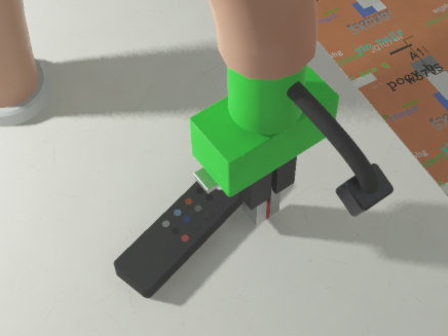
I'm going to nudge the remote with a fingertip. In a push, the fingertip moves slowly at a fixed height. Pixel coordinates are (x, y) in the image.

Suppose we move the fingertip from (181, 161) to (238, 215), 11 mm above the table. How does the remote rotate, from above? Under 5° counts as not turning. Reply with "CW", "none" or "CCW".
CW
